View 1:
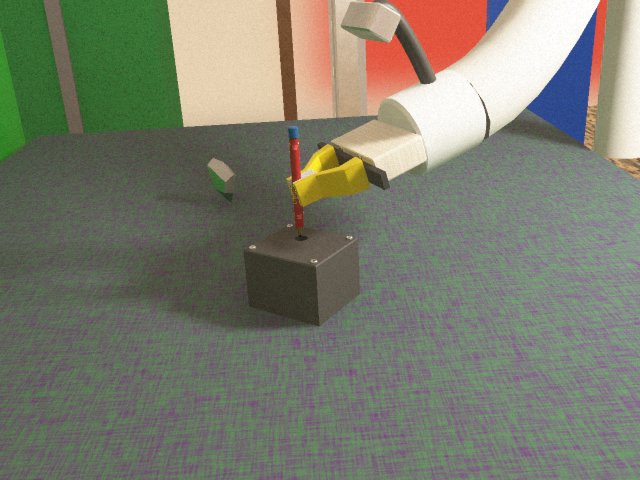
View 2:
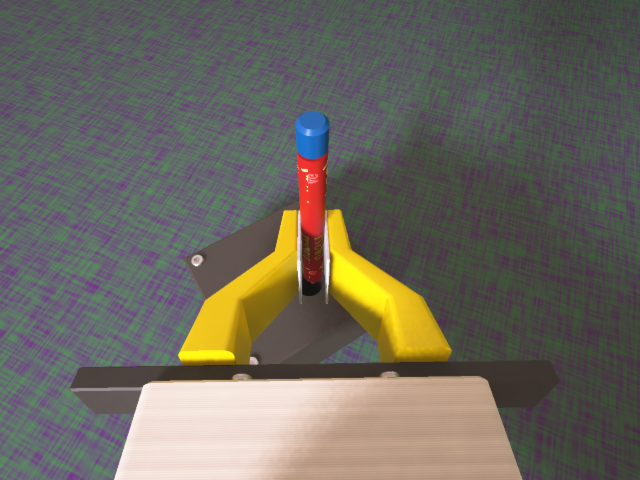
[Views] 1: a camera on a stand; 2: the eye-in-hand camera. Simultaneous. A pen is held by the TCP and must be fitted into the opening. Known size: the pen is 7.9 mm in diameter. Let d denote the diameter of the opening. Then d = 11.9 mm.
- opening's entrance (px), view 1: (301, 238)
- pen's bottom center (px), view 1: (300, 237)
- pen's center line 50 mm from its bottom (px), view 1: (296, 182)
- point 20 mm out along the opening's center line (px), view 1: (299, 216)
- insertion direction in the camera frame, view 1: [0.05, 0.92, 0.38]
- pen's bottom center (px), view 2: (312, 283)
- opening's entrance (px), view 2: (309, 283)
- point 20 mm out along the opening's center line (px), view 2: (308, 264)
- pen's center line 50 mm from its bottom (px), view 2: (312, 226)
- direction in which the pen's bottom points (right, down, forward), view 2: [0.00, 0.49, 0.87]
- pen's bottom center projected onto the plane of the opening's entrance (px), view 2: (312, 283)
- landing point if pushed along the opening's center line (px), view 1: (300, 237)

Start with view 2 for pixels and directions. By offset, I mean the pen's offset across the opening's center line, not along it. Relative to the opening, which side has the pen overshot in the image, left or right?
Right

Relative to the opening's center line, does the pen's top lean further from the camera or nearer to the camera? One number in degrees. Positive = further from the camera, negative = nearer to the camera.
0.0

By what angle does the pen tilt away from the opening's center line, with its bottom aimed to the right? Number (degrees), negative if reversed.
0.0

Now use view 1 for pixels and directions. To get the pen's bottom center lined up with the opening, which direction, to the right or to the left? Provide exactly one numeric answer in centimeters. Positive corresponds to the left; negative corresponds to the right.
-0.1
